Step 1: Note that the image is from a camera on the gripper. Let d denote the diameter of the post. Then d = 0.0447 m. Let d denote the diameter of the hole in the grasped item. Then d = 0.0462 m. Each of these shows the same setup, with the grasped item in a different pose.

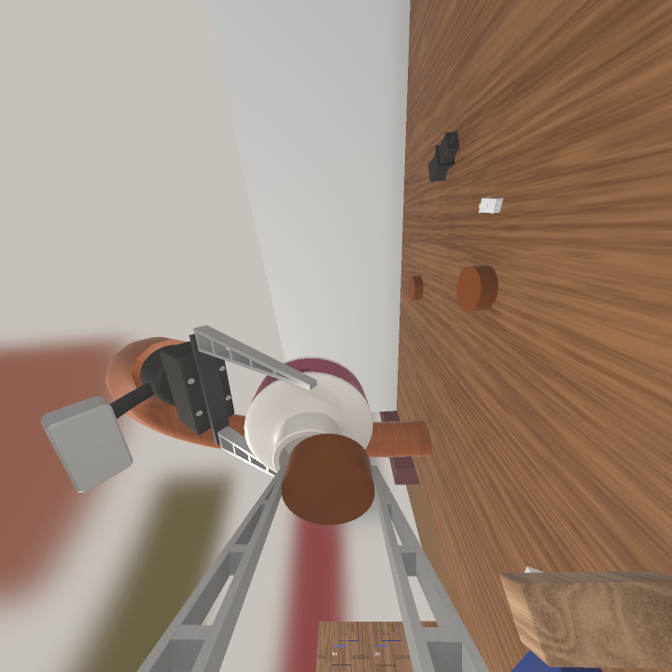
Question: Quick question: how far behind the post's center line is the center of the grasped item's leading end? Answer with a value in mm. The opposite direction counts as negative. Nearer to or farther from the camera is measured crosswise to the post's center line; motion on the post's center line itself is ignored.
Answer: -0.3
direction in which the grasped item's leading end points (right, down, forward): [0.01, -0.33, 0.95]

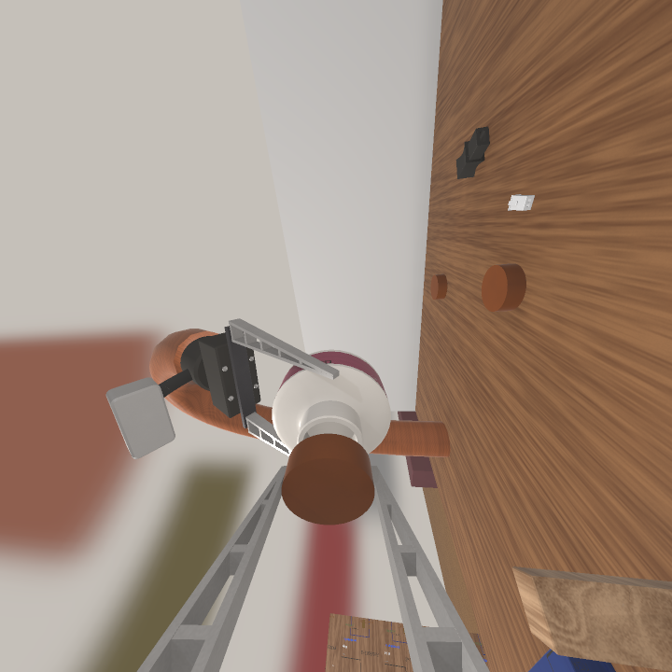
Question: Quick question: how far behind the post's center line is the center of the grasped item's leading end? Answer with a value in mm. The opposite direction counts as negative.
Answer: 0.0
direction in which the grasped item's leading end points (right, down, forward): [0.01, -0.33, 0.95]

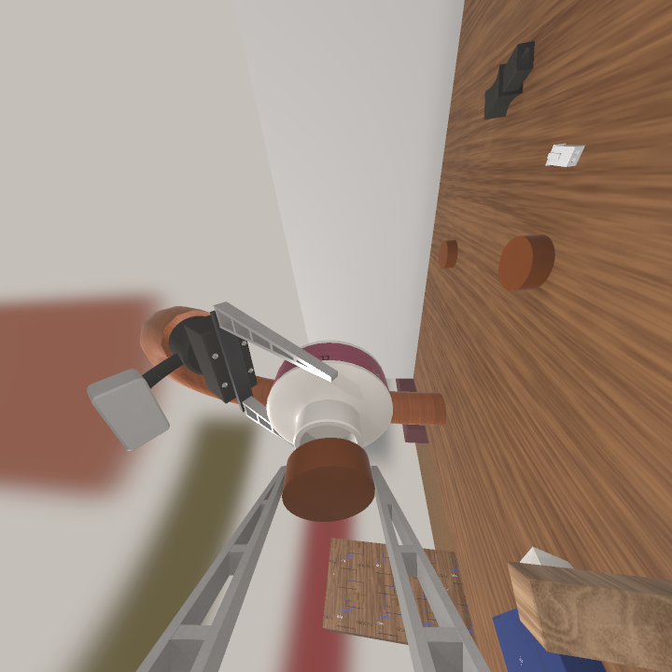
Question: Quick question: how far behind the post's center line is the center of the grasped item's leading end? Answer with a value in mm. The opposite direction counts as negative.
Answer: 3.4
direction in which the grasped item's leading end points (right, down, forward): [-0.06, -0.43, 0.90]

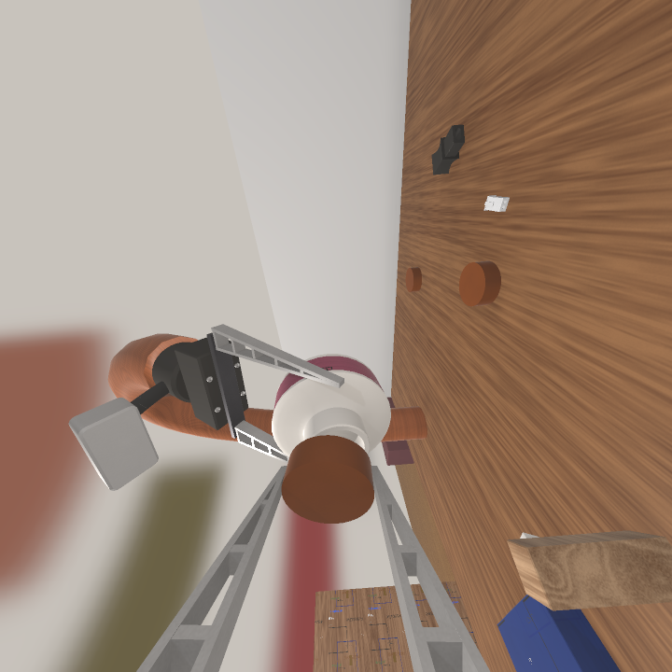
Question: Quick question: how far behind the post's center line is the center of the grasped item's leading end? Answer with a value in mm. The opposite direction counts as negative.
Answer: -5.6
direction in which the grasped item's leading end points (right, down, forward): [0.05, -0.37, 0.93]

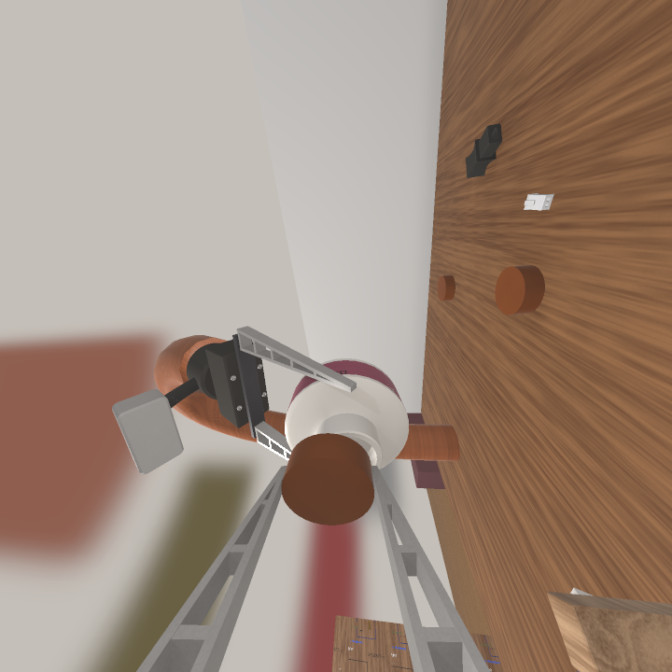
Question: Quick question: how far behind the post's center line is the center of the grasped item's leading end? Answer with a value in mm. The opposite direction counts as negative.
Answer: -3.8
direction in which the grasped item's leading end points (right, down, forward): [0.05, -0.32, 0.95]

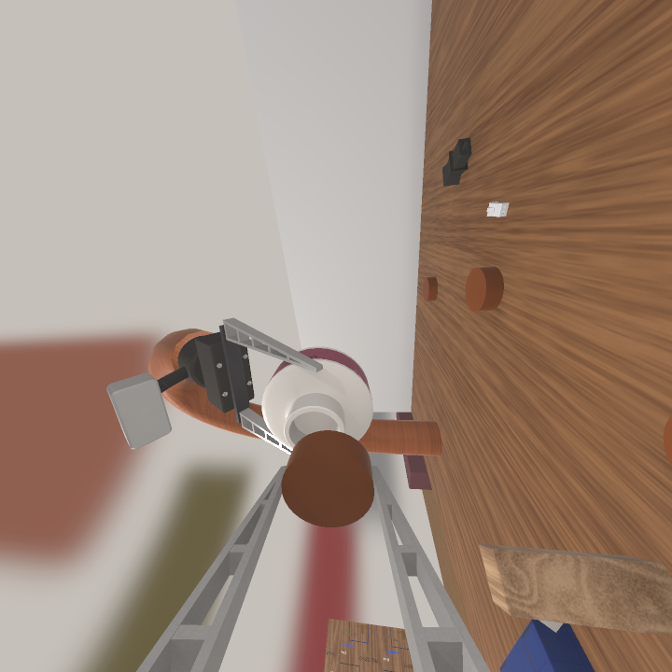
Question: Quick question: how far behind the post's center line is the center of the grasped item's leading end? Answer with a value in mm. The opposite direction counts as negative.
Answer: -2.0
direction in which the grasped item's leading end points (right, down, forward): [0.07, -0.23, 0.97]

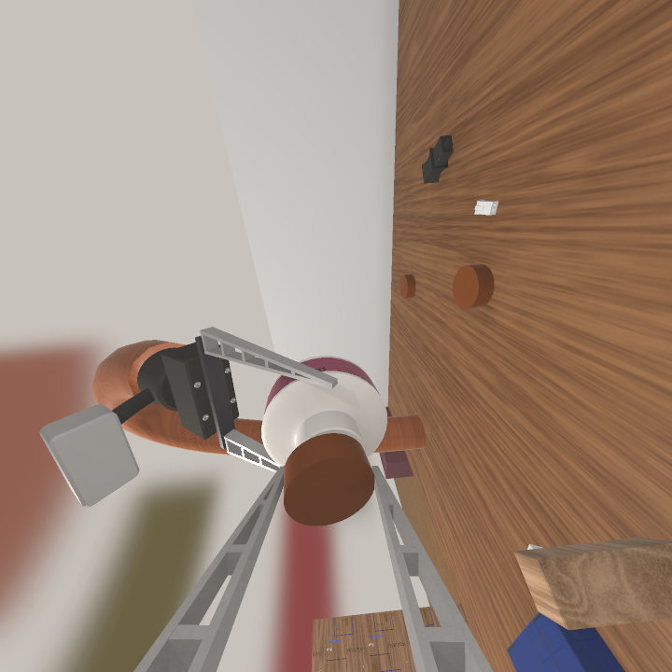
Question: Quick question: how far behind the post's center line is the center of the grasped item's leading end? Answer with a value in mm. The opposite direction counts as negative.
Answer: -0.9
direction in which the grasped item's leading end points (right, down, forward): [-0.22, -0.33, 0.92]

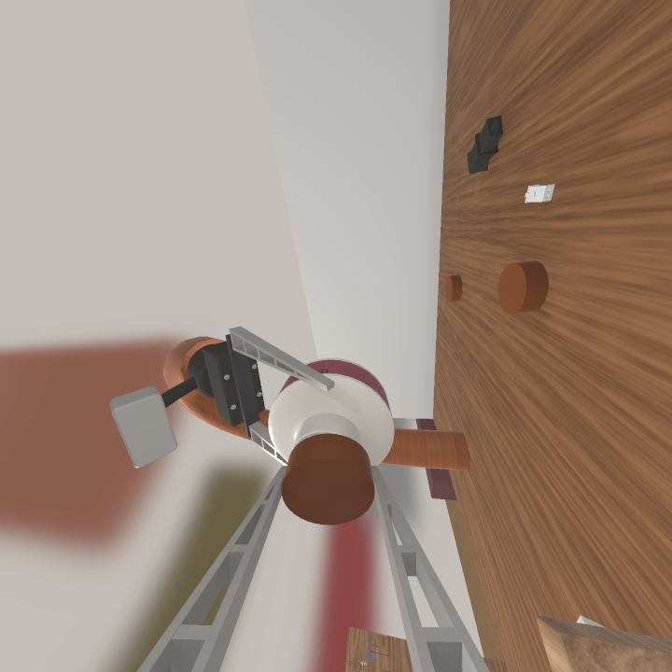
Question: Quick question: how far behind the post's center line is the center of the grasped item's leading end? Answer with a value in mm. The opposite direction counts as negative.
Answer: -1.8
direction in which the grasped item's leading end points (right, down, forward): [0.01, -0.33, 0.95]
